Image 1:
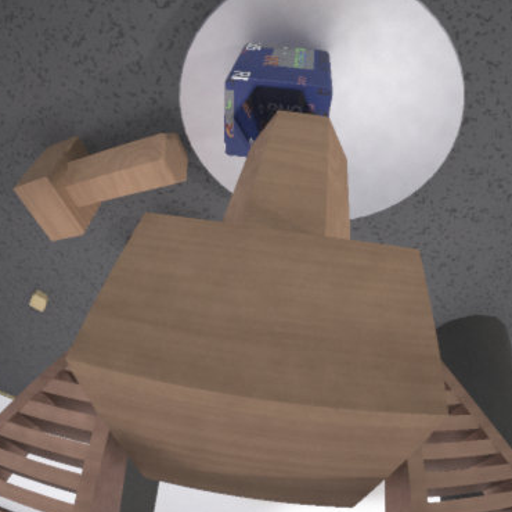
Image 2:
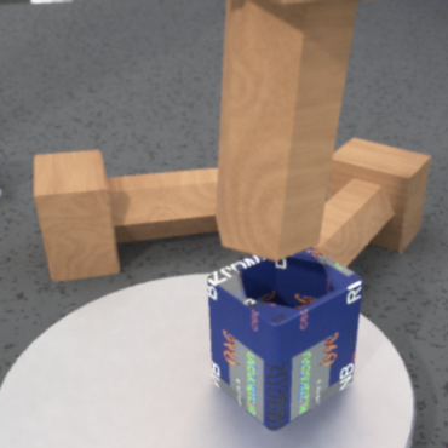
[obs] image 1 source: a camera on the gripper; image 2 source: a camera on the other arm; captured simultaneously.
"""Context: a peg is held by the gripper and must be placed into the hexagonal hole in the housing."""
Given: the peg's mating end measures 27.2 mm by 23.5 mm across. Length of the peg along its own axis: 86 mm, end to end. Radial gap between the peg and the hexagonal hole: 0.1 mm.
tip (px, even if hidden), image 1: (299, 150)
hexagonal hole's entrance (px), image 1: (275, 123)
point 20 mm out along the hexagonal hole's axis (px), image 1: (269, 156)
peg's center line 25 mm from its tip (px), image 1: (291, 199)
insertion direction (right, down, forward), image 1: [0.05, -0.71, 0.70]
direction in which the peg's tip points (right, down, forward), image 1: [0.09, -0.65, 0.75]
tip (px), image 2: (266, 234)
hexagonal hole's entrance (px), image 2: (286, 277)
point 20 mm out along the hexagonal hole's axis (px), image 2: (287, 211)
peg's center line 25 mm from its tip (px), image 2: (275, 139)
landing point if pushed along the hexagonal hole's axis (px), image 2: (265, 290)
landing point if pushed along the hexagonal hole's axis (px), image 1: (301, 122)
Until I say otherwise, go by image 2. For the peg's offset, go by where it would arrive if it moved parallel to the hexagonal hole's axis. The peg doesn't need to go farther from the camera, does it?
Yes, it does.
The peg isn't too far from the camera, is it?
No, it isn't.
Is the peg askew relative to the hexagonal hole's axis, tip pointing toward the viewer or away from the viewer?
away
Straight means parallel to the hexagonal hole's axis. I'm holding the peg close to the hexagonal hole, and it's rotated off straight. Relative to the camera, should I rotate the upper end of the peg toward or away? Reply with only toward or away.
away
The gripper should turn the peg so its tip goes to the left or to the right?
So the tip goes to the right.
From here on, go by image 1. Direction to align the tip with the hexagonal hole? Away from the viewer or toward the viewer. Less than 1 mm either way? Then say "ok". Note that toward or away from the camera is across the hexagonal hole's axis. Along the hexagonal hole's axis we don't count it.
away
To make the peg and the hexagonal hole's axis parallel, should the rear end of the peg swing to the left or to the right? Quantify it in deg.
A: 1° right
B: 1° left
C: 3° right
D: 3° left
C
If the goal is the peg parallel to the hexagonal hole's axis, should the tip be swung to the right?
no
